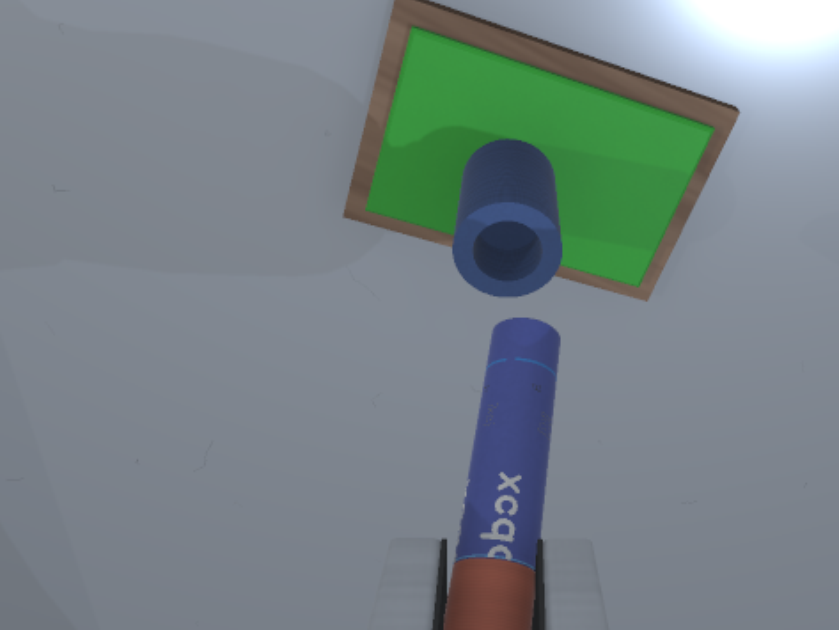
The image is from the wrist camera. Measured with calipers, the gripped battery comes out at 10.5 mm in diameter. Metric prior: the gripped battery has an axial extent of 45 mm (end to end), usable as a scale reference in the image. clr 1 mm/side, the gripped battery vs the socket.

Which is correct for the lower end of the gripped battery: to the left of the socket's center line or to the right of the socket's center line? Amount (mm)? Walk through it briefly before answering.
Tip at [526, 335], socket at [507, 251]
Gap along the axis ≈ 24.5 mm
Pushed straight in, it lands at [524, 254]
Its miss has a component of 17.2 px to the right
Scale that way ≈ 5.59 px/mm
Offset = 17.2 / 5.59 = 3.1 mm
Answer: right, 3.1 mm
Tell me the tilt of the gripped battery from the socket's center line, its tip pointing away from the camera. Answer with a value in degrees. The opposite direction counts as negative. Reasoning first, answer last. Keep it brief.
Tip at [526, 335]
30 mm back along its center line: [500, 532]
If it were straight, that would be at [529, 485]
The difference has a component of 60.8 px further from the camera
At about 5.61 px/mm, that's 60.8 / 5.61 = 10.8 mm
Its tail end leans asin(10.8 / 30) = 21° that way, so its tip points nearer to the camera
Answer: -21
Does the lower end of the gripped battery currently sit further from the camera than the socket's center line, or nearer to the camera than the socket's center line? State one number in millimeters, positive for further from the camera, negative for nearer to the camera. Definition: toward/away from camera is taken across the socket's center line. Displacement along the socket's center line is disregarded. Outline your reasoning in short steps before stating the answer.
Tip at [526, 335], socket at [507, 251]
Gap along the axis ≈ 24.5 mm
Pushed straight in, it lands at [524, 254]
Its miss has a component of 2.4 px further from the camera
Scale that way ≈ 4.83 px/mm
Offset = 2.4 / 4.83 = 0.5 mm
Answer: 0.5
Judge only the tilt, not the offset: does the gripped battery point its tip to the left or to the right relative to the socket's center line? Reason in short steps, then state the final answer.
Tip at [526, 335]
30 mm back along its center line: [500, 532]
If it were straight, that would be at [529, 485]
The difference has a component of 29.8 px to the left
At about 8.11 px/mm, that's 29.8 / 8.11 = 3.7 mm
Its tail end leans asin(3.7 / 30) = 7° that way, so its tip points to the right
Answer: right
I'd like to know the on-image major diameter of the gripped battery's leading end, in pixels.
66 px
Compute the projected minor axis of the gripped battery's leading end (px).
35 px
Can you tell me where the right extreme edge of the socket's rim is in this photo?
[542, 251]
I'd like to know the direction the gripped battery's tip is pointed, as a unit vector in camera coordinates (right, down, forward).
[0.09, -0.79, 0.61]
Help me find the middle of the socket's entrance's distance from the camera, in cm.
13.7 cm
